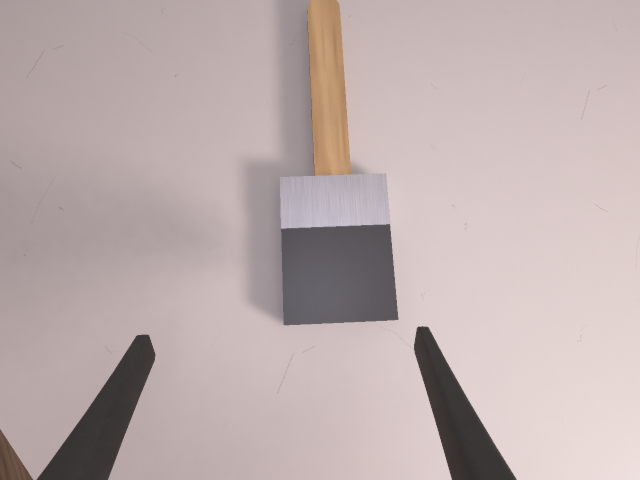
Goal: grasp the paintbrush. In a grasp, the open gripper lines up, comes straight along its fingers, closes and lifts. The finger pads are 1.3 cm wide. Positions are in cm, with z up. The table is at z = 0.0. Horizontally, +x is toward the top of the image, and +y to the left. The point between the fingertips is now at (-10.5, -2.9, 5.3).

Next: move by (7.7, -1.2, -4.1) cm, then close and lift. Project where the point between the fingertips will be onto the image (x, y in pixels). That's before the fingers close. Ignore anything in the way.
(317, 177)

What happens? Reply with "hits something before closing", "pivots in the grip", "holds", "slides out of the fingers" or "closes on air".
holds

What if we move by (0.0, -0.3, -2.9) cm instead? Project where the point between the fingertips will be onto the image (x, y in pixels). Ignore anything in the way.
(295, 339)

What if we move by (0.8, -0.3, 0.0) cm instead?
(292, 317)

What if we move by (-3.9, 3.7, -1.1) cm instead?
(181, 454)
